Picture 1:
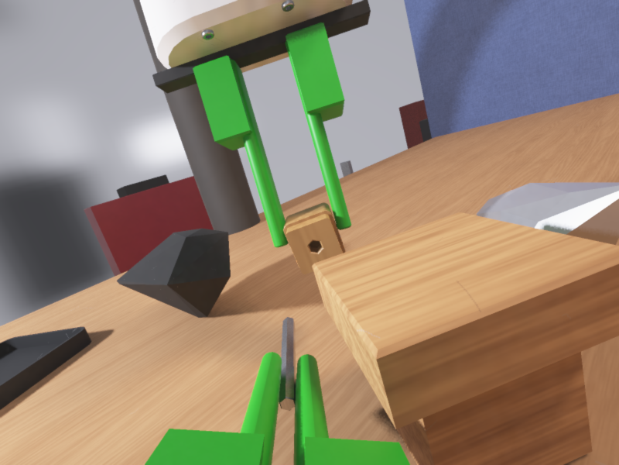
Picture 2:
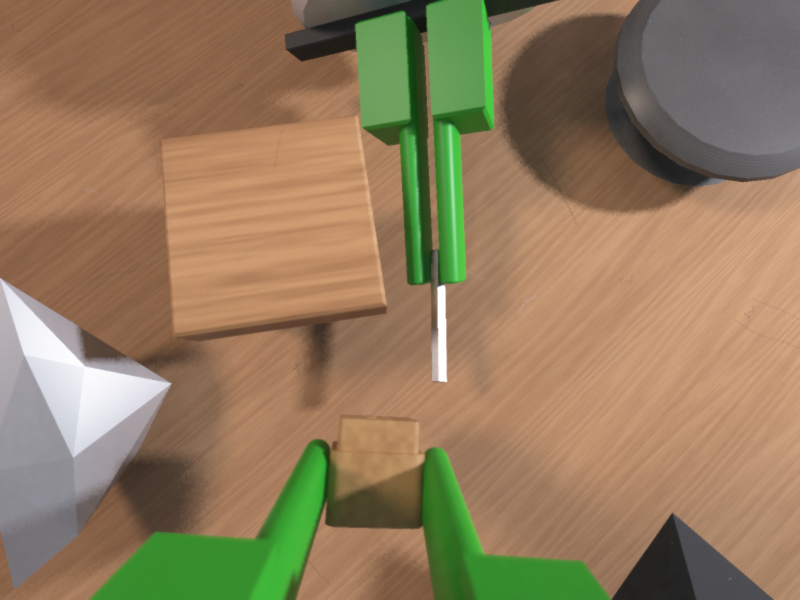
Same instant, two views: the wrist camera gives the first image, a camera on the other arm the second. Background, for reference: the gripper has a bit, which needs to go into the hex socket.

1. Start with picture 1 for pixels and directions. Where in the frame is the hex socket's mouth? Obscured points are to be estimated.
[315, 246]
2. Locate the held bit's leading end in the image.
[288, 321]
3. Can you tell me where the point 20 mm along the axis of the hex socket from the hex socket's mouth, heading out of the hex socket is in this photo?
[317, 264]
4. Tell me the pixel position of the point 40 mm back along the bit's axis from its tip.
[287, 390]
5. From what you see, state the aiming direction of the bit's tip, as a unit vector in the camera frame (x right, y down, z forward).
[-0.03, -0.28, 0.96]
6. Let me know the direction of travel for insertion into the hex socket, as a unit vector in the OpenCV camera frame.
[0.01, -0.29, 0.96]
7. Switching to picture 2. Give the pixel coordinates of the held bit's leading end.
[438, 382]
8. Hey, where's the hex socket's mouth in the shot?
[377, 417]
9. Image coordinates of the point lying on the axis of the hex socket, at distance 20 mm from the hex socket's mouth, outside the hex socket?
[381, 343]
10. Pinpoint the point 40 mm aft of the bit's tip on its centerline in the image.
[437, 267]
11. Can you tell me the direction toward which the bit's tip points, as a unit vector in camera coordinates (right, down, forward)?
[-0.01, 0.98, -0.22]
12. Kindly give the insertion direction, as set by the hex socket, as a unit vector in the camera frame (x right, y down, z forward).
[-0.05, 0.97, -0.22]
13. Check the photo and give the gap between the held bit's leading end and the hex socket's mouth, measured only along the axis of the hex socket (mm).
11 mm
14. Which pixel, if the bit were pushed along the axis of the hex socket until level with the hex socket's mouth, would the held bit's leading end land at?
[437, 416]
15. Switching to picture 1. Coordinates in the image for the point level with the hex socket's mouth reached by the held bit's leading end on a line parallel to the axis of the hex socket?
[289, 308]
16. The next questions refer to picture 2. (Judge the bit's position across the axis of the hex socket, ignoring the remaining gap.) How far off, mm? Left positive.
-18 mm
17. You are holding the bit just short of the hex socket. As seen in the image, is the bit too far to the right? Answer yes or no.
Yes
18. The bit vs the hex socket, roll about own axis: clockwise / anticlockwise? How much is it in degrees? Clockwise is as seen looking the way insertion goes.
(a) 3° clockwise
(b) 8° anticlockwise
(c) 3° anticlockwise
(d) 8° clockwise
d
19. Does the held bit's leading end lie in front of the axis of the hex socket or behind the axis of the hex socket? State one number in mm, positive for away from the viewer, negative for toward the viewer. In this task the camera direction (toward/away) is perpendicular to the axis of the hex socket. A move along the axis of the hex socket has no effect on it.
27
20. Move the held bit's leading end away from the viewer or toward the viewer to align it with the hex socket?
toward
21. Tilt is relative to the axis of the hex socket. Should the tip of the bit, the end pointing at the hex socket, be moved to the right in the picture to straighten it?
No
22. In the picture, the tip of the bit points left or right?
right
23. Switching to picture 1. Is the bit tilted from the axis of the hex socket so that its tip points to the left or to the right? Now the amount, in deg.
left, 2°
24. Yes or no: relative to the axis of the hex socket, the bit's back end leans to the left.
no
